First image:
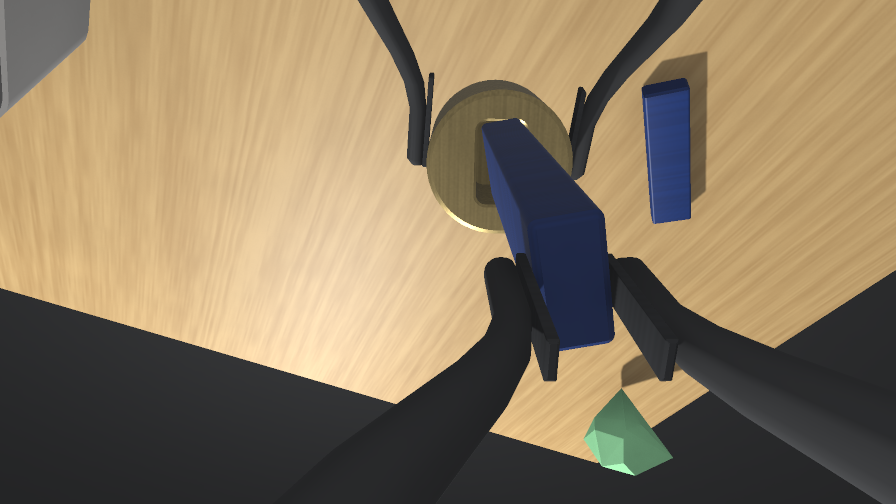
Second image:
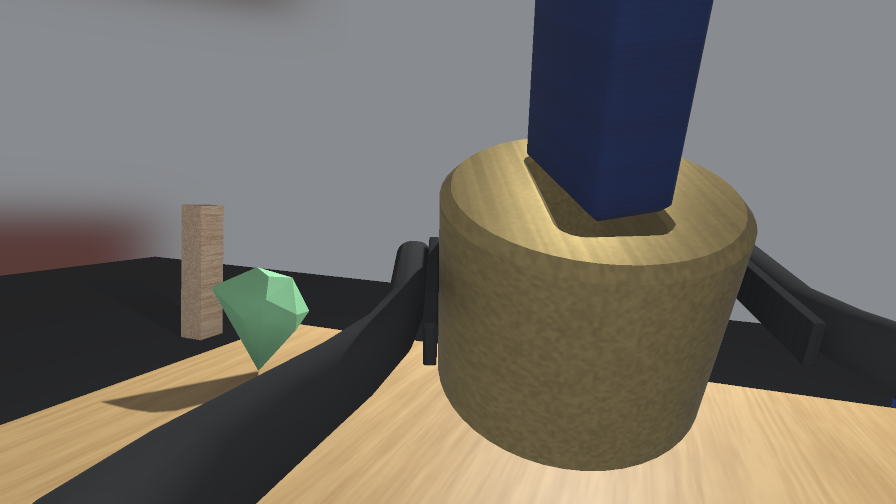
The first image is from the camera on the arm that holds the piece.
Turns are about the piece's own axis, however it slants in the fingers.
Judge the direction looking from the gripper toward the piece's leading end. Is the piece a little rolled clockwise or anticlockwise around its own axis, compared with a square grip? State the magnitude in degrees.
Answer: 11 degrees anticlockwise

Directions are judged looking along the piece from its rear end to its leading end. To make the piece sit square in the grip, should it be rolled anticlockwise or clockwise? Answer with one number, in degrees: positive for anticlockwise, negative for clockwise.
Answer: -11

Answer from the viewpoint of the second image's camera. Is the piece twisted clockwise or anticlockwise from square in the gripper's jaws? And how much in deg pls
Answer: 11 degrees anticlockwise

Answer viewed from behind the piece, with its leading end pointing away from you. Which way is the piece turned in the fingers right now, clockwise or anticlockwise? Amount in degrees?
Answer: 11 degrees anticlockwise
